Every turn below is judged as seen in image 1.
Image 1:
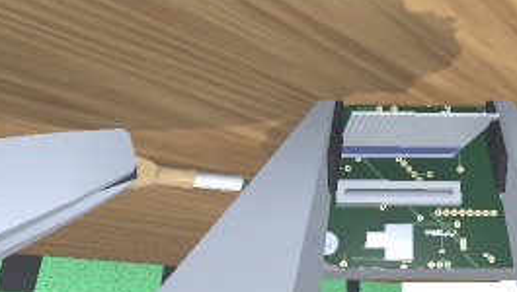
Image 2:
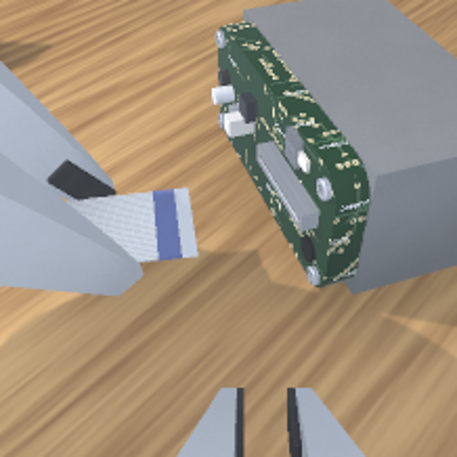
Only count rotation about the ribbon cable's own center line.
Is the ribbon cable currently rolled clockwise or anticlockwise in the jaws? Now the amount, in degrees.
2° anticlockwise
